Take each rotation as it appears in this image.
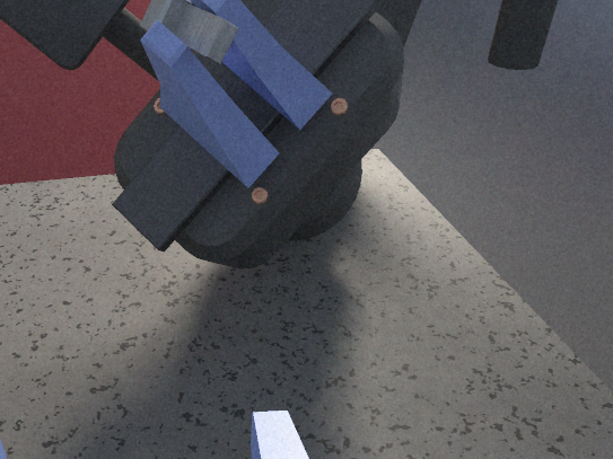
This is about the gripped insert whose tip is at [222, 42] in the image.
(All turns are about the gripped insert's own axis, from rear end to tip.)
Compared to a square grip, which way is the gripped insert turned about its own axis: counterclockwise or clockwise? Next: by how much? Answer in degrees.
Counterclockwise, 15°
